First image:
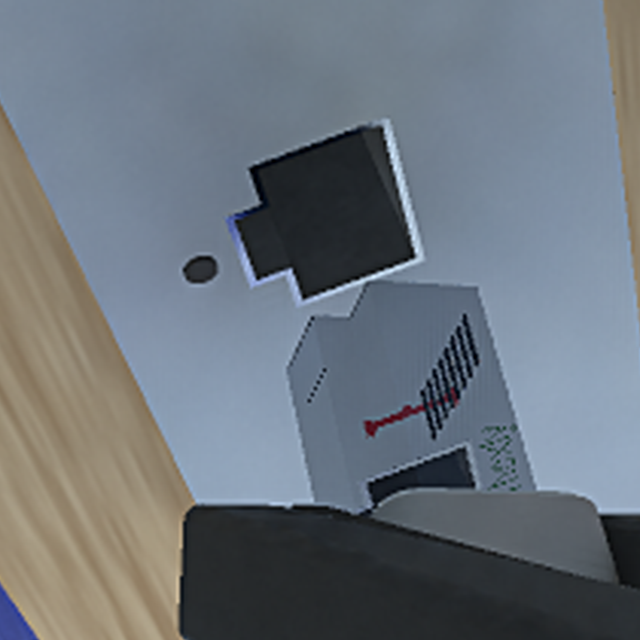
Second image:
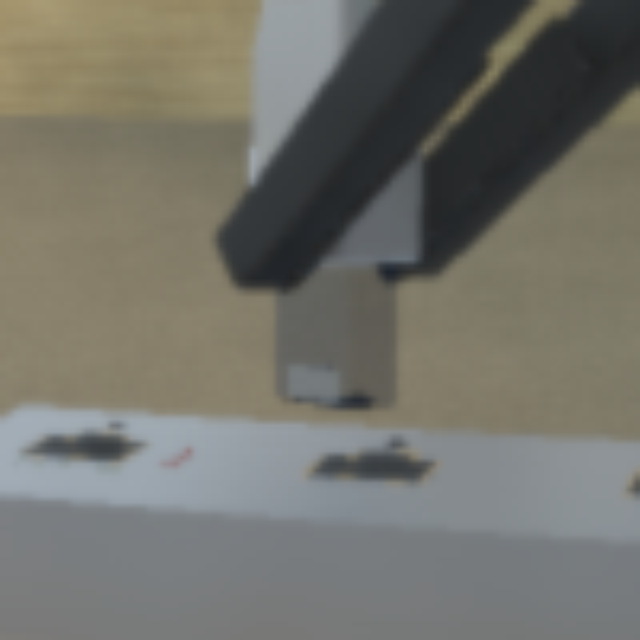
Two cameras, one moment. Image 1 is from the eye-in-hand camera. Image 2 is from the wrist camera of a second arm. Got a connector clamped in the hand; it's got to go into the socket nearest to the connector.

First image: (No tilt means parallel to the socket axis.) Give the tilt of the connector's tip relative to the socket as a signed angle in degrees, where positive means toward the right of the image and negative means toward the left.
+7°
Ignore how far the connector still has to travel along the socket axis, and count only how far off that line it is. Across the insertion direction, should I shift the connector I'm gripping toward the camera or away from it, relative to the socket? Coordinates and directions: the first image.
I should shift it toward the camera.
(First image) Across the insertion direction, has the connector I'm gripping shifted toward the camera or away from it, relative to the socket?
It has shifted away from the camera.
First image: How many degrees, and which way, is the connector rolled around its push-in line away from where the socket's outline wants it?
29° clockwise.
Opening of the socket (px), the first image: (340, 215)
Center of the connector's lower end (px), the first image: (388, 345)
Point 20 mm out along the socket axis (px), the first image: (453, 487)
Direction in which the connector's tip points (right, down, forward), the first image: [-0.18, -0.77, 0.61]
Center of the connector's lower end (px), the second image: (335, 401)
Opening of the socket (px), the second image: (372, 468)
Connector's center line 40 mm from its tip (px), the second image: (337, 18)
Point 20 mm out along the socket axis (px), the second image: (365, 282)
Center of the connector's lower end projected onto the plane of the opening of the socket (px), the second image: (338, 466)
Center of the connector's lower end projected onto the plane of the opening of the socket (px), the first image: (351, 256)
